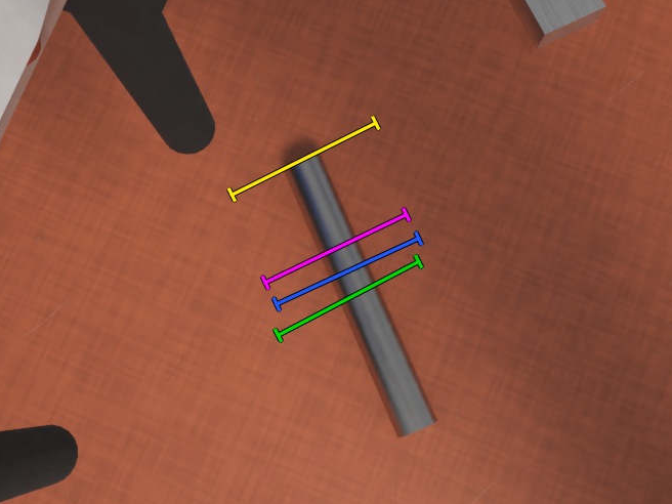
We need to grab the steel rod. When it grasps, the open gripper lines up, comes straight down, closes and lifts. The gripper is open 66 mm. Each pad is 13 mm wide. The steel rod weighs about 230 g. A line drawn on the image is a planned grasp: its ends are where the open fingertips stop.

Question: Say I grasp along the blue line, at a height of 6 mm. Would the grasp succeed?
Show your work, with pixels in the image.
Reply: Open fingertips: [276, 304] and [418, 238]
Way in: clear.
The fingers overlap it by 11 mm from their tips.
Width at the pads: 17 mm
Once gripped, the pads press on it head-on.
Weight: about 230 g
Center of mass: [358, 292], 10 mm horizontally from the middle of where it's gripped
The pads can hold that.
Answer: Yes.
